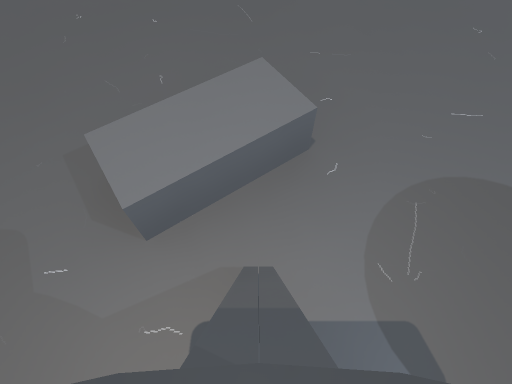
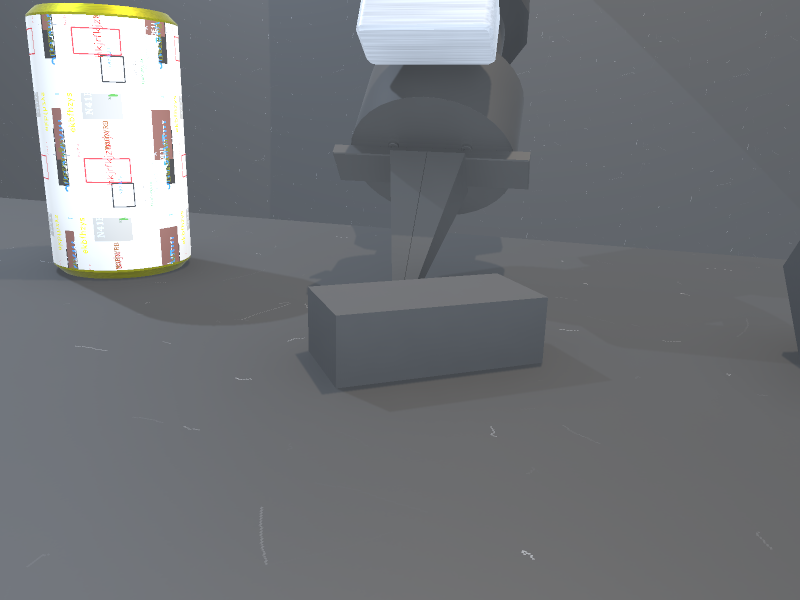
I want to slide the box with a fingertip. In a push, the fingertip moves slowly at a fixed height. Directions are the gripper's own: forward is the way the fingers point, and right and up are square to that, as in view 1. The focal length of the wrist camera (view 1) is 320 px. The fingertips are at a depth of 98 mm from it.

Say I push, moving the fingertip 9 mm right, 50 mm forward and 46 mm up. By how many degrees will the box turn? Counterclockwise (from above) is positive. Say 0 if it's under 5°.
25

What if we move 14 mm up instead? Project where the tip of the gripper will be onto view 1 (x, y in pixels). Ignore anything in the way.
[258, 229]
